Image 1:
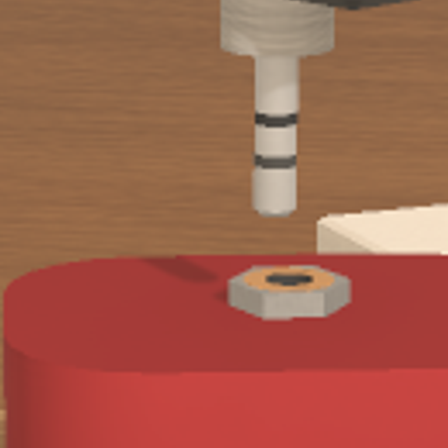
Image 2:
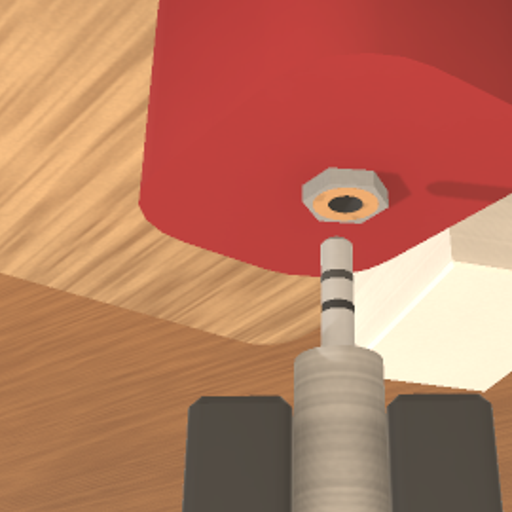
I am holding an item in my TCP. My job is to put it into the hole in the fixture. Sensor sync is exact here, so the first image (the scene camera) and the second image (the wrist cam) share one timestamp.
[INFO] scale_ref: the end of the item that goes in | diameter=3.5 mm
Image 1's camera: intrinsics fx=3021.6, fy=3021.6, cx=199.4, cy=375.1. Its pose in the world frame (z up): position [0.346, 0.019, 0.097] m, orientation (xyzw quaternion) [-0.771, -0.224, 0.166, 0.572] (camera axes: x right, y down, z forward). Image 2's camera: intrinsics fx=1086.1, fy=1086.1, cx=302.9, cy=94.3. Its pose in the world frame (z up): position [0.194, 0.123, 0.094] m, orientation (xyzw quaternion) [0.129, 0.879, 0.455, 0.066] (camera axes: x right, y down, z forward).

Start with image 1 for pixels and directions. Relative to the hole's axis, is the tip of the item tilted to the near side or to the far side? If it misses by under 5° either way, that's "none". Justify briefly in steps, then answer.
If it were straight, the item would be seen about 76° from end-on
It's seen about 76° from end-on
Its back end leans 76 - 76 = 0°
=> none
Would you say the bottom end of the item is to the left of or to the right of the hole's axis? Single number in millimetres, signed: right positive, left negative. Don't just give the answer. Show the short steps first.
Tip at (274, 214), hole at (289, 279)
Gap along the axis ≈ 6.4 mm
Pushed straight in, it lands at (274, 288)
Its miss has a component of 14.7 px left
Scale that way ≈ 11.95 px/mm
Offset = 14.7 / 11.95 = 1.2 mm
=> -1.2
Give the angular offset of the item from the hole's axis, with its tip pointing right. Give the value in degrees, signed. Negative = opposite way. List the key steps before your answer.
Tip at (274, 214)
10 mm back along its center line: (276, 95)
If it were straight, that would be at (275, 95)
The difference has a component of 0.3 px right
At about 12.24 px/mm, that's 0.3 / 12.24 = 0.0 mm
Its back end leans asin(0.0 / 10) = 0° that way
=> 0
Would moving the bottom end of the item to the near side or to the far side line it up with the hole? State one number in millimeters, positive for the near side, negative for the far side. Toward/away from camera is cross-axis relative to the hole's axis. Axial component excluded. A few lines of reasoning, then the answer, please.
Image 1: tip at (274, 214), hole at (289, 279)
Image 2: tip at (336, 241), hole at (345, 204)
Let g be the gap along the axis, d the offset away from image 1's camera, and s the offset to the right in image 1
s ≈ -1.2 mm
In image 1 it looks 5.4 mm out along the axis: 0.97 g + 0.26 d = 5.4
In image 2 it looks -1.2 mm across the axis (right is positive): 0.71 d - 0.71 s = -1.2
Solving: g = 6.3 mm, d = -2.9 mm
=> -2.9
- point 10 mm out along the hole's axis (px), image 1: (290, 163)
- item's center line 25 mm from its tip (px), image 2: (340, 469)
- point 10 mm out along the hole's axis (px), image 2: (347, 282)
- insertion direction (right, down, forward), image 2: [0.00, -0.82, 0.58]
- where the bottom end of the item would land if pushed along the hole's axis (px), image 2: (335, 191)
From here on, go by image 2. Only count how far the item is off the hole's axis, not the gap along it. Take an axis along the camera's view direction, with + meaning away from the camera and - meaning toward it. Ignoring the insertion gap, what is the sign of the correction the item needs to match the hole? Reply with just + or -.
+
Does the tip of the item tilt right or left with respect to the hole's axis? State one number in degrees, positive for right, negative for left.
0
